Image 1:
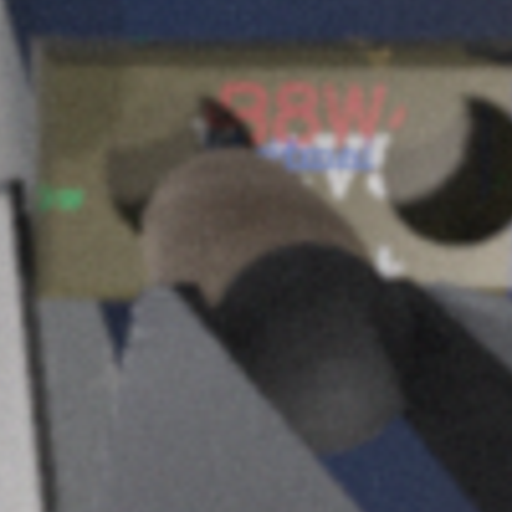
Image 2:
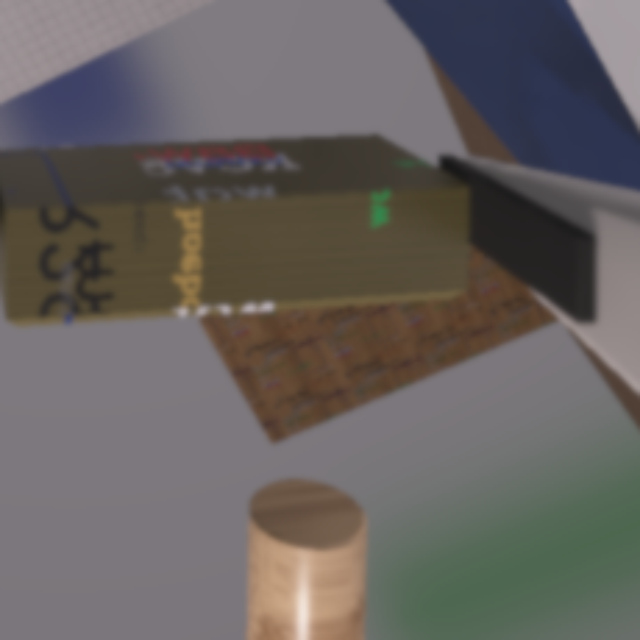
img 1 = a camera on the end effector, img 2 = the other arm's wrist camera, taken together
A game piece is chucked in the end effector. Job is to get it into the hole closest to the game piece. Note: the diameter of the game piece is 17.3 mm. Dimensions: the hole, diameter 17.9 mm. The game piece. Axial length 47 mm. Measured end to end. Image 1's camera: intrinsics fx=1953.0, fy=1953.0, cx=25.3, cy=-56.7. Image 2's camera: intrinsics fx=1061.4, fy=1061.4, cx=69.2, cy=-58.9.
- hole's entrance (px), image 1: (182, 170)
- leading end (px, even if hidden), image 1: (232, 238)
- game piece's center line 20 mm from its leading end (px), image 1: (268, 287)
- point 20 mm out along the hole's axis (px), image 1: (207, 204)
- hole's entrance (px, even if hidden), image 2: (311, 268)
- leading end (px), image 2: (307, 510)
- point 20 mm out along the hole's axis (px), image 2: (309, 400)
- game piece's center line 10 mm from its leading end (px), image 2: (306, 574)
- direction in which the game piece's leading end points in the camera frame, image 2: [0.00, -1.00, -0.07]
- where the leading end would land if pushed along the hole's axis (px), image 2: (311, 268)
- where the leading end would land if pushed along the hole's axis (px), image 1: (182, 170)
